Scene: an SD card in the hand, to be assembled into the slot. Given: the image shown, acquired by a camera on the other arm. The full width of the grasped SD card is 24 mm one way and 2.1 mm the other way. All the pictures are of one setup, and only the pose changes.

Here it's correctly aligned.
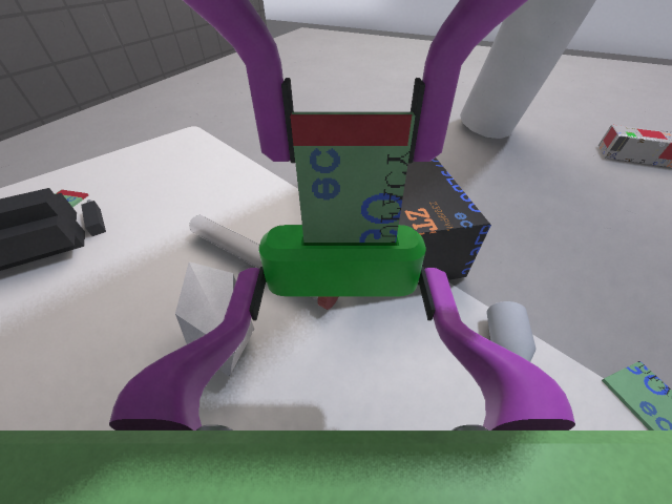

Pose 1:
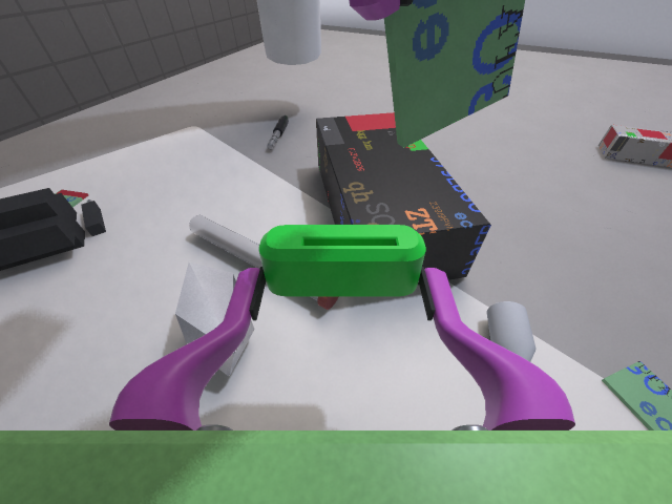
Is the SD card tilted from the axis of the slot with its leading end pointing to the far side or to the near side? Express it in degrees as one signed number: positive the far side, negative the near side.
11

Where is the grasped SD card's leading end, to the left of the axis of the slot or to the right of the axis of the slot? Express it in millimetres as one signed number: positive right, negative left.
19.4

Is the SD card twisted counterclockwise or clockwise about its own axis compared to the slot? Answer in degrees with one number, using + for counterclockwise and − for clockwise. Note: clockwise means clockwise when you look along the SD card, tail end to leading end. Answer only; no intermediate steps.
24

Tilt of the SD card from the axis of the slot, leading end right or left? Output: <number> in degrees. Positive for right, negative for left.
12
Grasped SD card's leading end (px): [453, 120]
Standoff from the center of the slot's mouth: 31.2 mm

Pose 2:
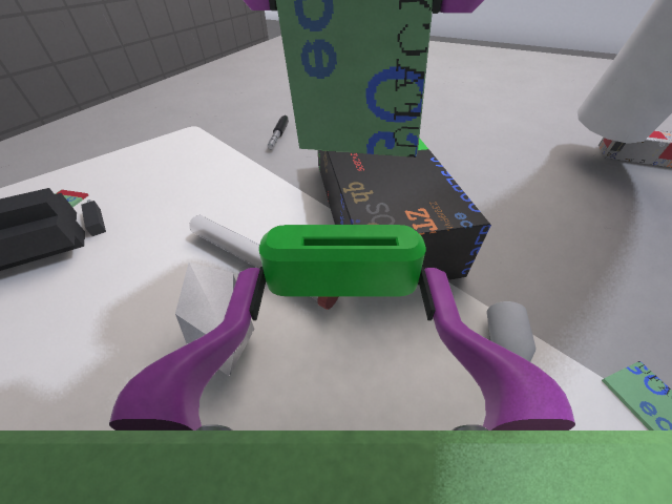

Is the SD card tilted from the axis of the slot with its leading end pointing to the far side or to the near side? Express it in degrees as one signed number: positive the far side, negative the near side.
0

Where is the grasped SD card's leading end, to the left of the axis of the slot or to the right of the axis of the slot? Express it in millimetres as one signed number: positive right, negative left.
0.9

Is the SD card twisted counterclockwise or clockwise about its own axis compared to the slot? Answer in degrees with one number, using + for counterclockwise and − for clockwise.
-18

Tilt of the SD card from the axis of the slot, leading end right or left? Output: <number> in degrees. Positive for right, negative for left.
4
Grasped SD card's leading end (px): [356, 151]
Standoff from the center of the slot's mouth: 25.9 mm

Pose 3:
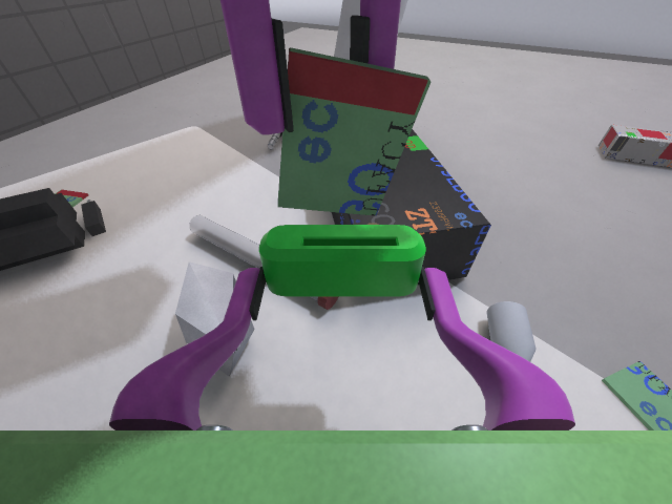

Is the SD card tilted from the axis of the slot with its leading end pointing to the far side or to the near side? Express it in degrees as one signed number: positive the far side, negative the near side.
8

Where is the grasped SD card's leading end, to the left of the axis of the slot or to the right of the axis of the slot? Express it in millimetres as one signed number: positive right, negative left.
-5.4

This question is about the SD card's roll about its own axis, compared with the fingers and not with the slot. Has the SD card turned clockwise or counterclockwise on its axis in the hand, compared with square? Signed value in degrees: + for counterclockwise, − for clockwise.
-21

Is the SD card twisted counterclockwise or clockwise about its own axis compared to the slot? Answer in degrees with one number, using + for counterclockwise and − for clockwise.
7

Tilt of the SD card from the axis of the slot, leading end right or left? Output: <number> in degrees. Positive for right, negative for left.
-12
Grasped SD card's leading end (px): [328, 209]
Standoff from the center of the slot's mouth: 10.1 mm

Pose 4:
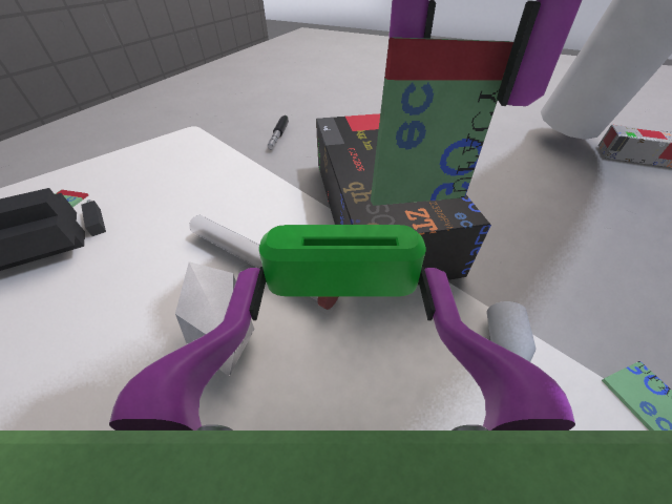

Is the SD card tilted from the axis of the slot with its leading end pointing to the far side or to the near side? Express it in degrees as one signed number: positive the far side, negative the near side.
-3

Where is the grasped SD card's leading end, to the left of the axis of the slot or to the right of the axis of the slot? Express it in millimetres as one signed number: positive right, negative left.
16.1

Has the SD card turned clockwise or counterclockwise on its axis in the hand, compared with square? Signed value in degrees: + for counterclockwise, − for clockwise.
24

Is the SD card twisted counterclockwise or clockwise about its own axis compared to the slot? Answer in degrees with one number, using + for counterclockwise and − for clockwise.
13

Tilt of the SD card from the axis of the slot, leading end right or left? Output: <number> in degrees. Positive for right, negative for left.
-2
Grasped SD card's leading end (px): [418, 199]
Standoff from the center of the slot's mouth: 11.7 mm

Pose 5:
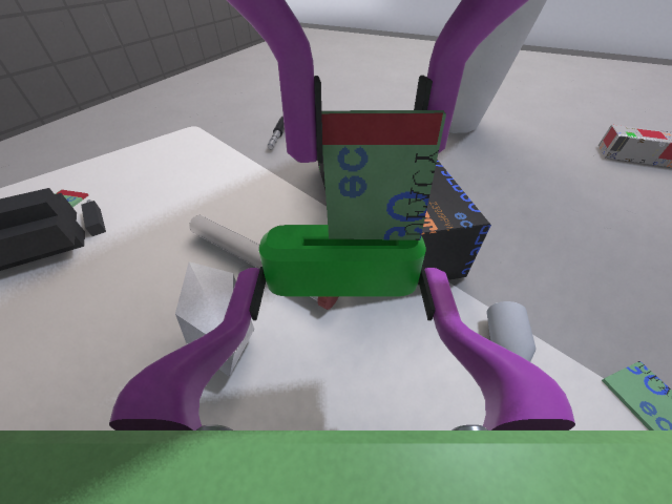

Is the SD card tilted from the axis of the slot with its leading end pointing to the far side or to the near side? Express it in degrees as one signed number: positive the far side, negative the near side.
2

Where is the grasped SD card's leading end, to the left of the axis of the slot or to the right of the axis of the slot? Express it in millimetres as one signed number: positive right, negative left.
6.3

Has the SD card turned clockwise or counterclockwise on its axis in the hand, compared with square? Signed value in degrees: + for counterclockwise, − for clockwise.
-10

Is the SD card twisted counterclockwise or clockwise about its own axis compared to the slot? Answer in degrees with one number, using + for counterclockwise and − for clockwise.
-3

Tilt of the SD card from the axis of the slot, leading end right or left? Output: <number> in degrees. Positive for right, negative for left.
1
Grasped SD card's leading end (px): [374, 237]
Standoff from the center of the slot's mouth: 0.4 mm

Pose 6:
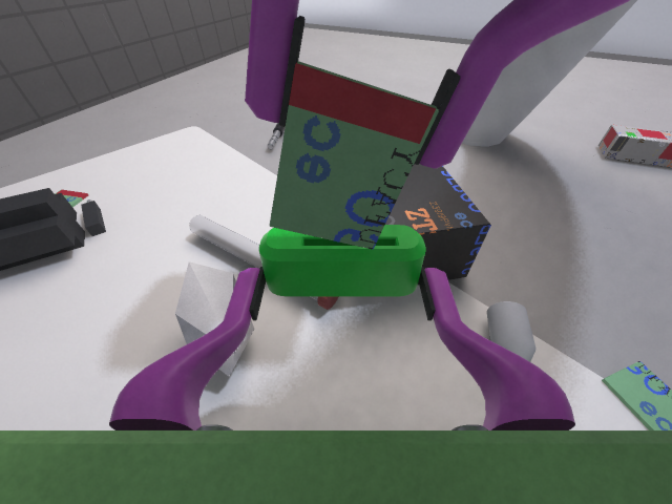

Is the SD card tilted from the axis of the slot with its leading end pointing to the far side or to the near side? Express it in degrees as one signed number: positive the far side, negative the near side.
0

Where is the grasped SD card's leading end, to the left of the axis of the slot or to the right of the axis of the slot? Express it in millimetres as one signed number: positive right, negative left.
-6.6

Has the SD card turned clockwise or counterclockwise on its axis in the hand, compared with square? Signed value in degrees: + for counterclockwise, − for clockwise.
0

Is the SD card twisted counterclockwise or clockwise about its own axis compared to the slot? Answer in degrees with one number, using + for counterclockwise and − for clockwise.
0

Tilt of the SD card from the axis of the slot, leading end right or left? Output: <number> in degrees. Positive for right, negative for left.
-16
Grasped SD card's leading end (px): [322, 236]
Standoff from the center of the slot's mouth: 8.0 mm

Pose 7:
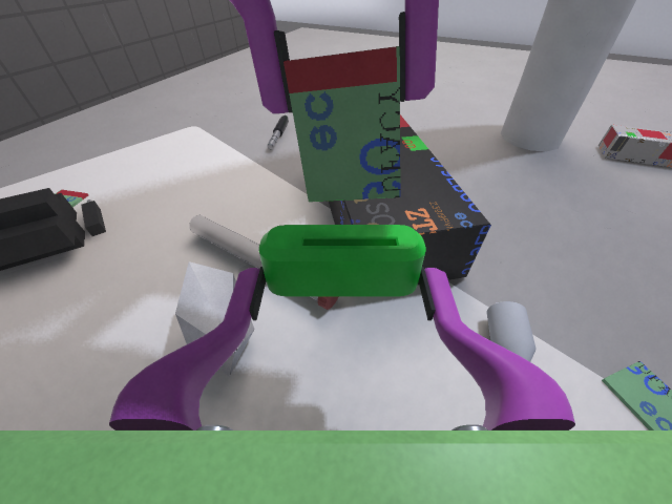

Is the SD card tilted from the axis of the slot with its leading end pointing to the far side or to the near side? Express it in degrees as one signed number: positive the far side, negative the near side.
-9

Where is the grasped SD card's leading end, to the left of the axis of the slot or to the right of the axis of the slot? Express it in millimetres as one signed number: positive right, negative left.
0.7

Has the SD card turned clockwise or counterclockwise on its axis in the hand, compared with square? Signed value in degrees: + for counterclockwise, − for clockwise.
0

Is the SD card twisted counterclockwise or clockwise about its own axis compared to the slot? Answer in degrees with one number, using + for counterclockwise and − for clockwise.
-7

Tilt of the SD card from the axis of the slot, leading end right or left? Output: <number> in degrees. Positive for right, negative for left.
6
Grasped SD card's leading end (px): [353, 198]
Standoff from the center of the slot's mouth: 8.8 mm
